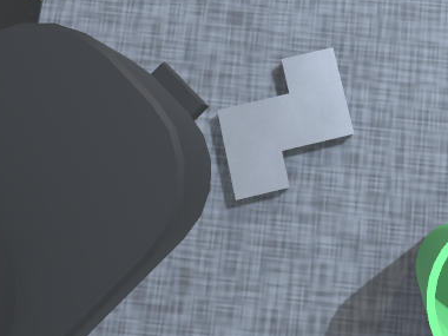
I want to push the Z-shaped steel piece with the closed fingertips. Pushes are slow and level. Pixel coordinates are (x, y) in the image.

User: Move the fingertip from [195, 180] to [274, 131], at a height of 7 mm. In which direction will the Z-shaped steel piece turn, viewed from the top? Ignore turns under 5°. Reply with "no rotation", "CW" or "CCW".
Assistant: no rotation
